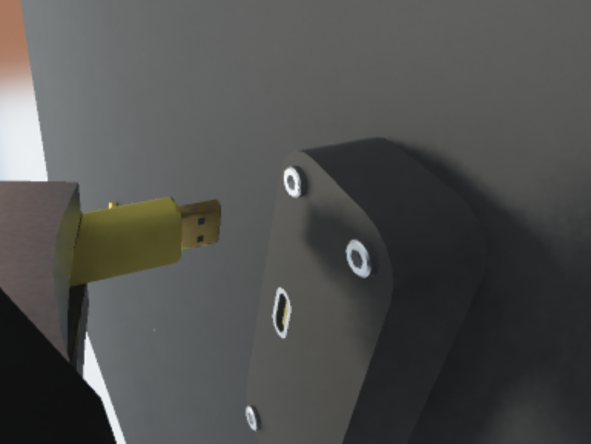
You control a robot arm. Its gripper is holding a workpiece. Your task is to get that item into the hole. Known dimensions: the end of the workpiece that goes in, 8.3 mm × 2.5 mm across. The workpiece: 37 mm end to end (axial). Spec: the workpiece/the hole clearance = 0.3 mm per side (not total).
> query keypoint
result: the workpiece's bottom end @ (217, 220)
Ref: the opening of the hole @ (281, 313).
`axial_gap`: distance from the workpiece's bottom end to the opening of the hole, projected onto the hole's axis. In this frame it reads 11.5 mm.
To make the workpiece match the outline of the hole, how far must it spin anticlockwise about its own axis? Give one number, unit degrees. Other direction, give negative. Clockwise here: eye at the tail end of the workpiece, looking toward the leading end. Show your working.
Across its leading end, its midline runs from (215, 240) to (219, 200)
Matched to the hole, that would run from (215, 240) to (219, 200)
So it's rolled about 0°
Final answer: 0
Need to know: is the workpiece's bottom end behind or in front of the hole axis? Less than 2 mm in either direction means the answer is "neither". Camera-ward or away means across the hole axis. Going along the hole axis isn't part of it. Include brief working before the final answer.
Leading end at (217, 220), hole at (281, 313)
Gap along the axis ≈ 11.5 mm
Pushed straight in, it lands at (282, 207)
Its miss has a component of 29.6 px toward the viewer
Scale that way ≈ 2.49 px/mm
Offset = 29.6 / 2.49 = 11.9 mm
Final answer: in front
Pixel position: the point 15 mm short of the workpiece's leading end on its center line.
(125, 239)
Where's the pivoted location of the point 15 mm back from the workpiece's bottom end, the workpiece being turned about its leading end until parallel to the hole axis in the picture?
(125, 239)
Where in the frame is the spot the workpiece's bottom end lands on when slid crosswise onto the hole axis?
(221, 328)
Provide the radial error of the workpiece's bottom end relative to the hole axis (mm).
20.5
